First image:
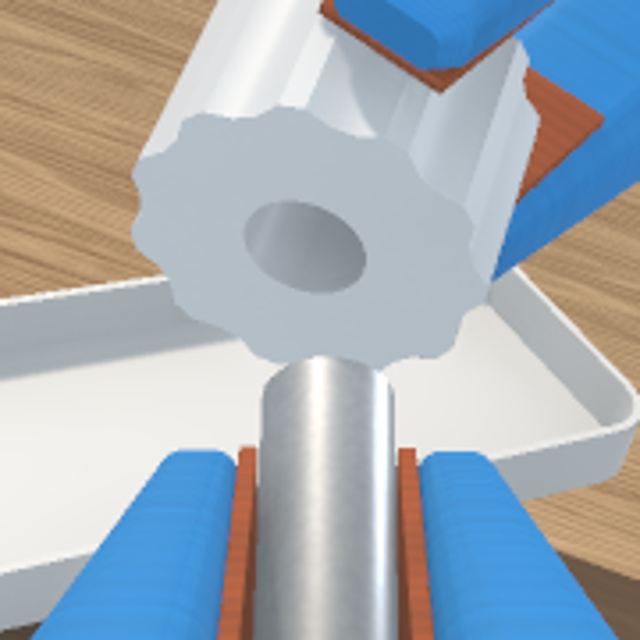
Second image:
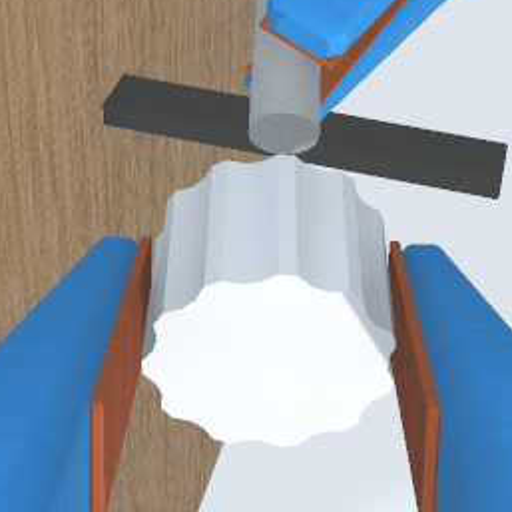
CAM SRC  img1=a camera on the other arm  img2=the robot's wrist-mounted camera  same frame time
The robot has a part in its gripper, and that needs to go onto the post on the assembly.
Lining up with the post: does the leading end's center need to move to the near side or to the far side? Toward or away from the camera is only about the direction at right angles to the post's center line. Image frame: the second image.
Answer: near side
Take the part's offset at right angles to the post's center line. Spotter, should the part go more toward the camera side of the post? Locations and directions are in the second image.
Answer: Yes
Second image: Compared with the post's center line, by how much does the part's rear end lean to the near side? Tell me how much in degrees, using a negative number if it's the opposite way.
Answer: +15.2
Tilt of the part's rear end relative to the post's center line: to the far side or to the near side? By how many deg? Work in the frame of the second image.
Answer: 15.2 degrees to the near side
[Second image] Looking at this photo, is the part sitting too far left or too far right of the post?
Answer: It's sitting too far left.
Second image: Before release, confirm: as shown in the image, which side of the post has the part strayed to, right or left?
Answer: Left
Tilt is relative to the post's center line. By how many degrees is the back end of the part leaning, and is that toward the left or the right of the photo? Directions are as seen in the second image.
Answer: 1.7°, toward the right.
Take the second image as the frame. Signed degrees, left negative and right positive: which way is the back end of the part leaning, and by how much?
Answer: +1.7°
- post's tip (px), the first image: (328, 399)
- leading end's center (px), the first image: (304, 248)
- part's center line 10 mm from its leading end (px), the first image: (342, 153)
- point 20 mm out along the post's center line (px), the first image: (330, 180)
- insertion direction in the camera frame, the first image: [0.02, 0.69, -0.72]
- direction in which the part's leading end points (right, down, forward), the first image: [-0.25, 0.65, -0.72]
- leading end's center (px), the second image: (270, 242)
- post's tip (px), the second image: (283, 134)
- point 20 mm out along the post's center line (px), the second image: (278, 282)
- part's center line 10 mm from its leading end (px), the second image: (270, 307)
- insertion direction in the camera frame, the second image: [0.02, -0.76, 0.65]
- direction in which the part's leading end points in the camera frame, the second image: [-0.02, -0.56, 0.83]
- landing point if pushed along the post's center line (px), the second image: (275, 141)
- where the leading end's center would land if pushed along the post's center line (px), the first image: (301, 406)
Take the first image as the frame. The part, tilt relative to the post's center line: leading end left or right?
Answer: left
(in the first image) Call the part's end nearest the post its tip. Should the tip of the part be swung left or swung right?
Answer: It should be swung right.
